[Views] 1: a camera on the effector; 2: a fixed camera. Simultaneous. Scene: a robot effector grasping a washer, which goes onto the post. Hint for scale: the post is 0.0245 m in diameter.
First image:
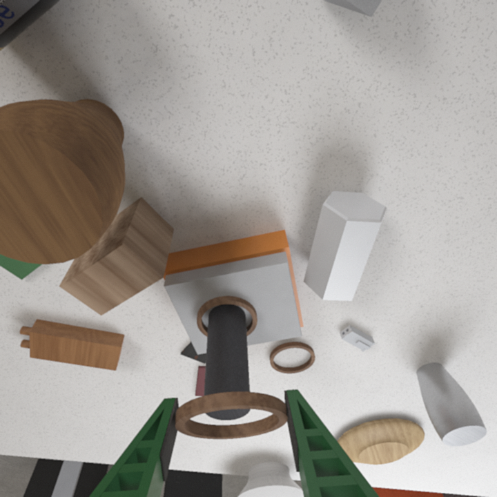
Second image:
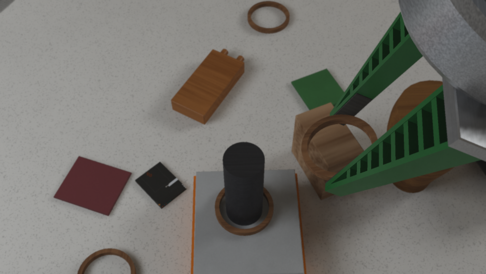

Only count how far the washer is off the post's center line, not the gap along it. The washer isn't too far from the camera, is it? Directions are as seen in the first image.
No, it isn't.

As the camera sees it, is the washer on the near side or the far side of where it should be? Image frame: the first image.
the near side

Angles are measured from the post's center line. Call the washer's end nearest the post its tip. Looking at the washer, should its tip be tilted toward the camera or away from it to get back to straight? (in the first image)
away

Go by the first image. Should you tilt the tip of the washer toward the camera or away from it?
away

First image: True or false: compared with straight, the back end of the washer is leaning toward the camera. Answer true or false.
false

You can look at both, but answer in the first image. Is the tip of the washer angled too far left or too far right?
Too far left

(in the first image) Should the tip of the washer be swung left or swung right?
It should be swung right.

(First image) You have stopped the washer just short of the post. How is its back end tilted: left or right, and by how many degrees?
Right, 2°

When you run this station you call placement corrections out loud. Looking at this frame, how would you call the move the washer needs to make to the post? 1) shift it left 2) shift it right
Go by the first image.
1

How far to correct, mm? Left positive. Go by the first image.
1.9 mm

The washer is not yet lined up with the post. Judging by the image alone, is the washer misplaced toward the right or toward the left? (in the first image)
Toward the right
